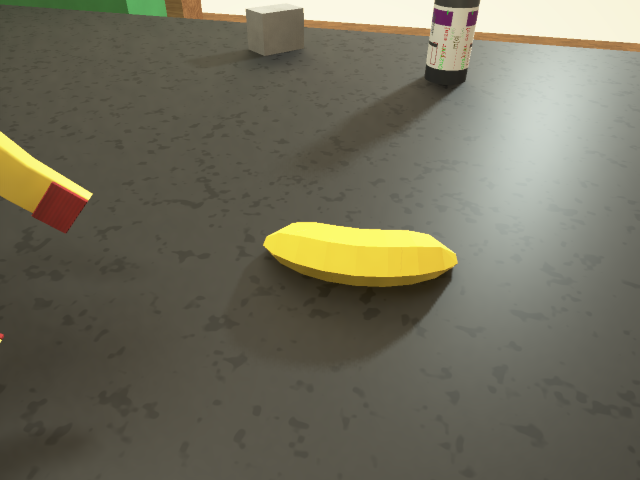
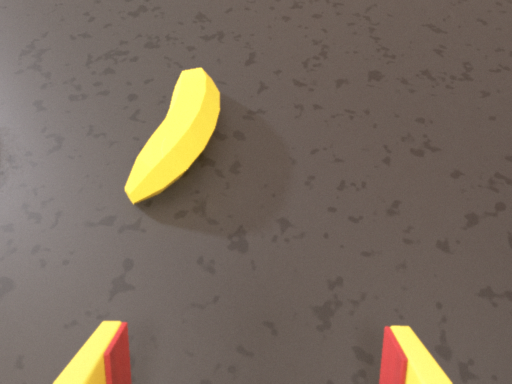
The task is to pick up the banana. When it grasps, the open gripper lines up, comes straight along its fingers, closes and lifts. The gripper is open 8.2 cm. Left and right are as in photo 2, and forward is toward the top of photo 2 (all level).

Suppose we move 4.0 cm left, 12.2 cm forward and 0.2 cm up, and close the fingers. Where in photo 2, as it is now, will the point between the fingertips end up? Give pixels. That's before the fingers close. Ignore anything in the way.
(175, 99)

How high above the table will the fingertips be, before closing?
4.2 cm

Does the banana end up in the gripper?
No

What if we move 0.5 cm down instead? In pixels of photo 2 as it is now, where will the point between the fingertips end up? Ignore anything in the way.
(256, 358)

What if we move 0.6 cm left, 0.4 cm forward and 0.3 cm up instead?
(237, 339)

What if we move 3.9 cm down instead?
(255, 380)

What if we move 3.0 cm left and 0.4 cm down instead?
(164, 358)

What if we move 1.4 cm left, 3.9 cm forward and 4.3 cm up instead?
(208, 181)

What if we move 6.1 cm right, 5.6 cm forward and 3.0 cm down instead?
(386, 247)
